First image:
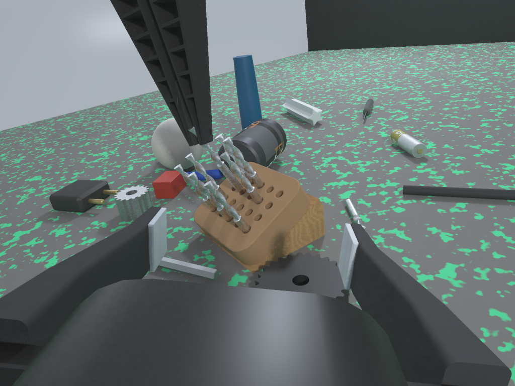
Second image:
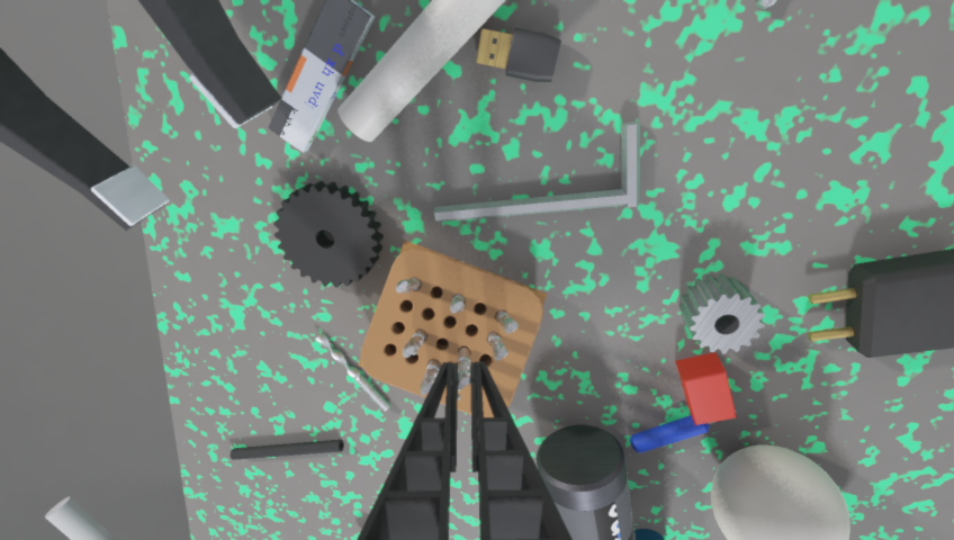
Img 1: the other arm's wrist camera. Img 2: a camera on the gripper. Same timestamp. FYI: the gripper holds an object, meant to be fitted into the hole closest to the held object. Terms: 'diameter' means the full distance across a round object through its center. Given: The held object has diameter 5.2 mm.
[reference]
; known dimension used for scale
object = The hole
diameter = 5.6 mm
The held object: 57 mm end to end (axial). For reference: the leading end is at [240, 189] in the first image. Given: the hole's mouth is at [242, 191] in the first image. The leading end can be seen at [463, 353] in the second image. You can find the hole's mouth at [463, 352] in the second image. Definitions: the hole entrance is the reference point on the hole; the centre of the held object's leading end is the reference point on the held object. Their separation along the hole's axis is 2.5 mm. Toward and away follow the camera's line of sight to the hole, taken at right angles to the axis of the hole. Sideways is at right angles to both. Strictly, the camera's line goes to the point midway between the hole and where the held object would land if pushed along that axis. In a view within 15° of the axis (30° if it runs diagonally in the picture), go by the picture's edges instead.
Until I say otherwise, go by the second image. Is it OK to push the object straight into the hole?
Yes. It's lined up and straight, so push it straight in.
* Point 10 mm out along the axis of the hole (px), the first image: [234, 182]
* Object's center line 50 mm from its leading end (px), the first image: [198, 136]
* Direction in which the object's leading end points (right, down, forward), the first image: [0.49, 0.64, 0.59]
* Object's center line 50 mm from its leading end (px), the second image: [463, 377]
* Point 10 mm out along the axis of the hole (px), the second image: [463, 356]
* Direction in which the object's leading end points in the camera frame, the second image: [-0.01, 0.00, 1.00]
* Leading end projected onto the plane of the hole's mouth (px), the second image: [463, 352]
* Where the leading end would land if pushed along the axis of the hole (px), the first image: [242, 191]
